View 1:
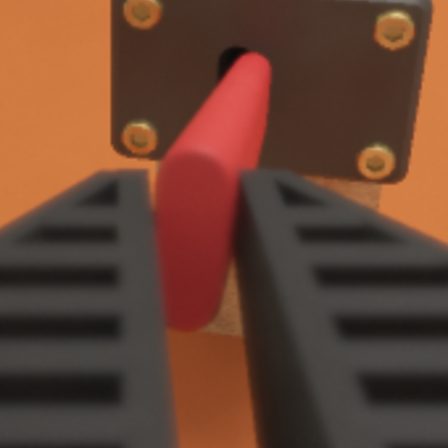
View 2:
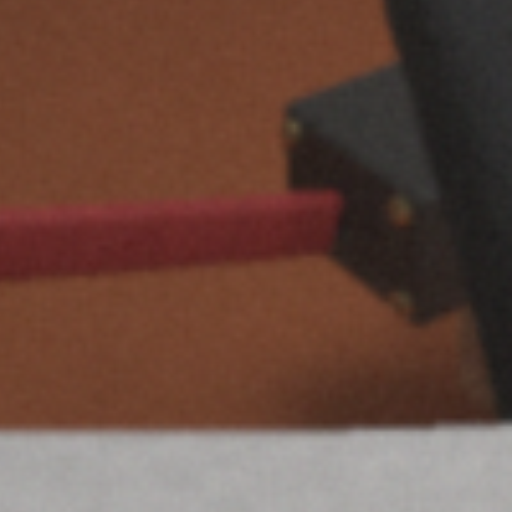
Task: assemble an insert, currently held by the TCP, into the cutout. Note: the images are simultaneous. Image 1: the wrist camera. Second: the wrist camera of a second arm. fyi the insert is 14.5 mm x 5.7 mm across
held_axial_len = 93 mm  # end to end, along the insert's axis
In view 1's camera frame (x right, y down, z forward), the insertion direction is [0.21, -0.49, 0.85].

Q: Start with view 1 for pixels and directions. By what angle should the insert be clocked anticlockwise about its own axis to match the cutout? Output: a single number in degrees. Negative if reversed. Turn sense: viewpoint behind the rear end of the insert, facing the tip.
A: 0
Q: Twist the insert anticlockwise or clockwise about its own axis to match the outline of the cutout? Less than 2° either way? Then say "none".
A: none
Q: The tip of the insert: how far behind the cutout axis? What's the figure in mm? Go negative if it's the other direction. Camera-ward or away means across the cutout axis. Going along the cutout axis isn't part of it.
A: -0.5
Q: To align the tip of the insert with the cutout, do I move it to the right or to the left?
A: Left
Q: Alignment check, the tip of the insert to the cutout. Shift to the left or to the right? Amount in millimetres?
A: 2.6 mm left
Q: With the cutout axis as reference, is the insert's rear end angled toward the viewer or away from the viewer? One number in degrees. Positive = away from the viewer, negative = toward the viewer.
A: -20
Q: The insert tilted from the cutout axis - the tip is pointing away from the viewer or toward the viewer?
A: Away
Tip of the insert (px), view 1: (249, 99)
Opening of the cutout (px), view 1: (235, 88)
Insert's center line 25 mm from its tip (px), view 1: (240, 120)
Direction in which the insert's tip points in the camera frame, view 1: [0.18, -0.17, 0.97]
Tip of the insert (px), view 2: (329, 222)
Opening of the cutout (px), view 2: (336, 211)
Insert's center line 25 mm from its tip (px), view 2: (231, 230)
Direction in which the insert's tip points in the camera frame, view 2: [0.84, 0.03, 0.55]
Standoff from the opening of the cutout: 3.7 mm
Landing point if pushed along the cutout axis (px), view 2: (343, 216)
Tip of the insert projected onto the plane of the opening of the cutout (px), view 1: (251, 89)
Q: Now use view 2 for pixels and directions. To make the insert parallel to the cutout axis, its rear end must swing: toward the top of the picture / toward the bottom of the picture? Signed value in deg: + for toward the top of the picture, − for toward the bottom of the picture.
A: -14
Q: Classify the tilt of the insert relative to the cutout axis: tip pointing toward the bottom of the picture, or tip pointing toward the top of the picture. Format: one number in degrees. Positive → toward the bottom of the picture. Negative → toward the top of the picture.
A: 14
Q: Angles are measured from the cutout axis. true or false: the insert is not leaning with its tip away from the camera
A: false
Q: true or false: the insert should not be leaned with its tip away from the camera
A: true
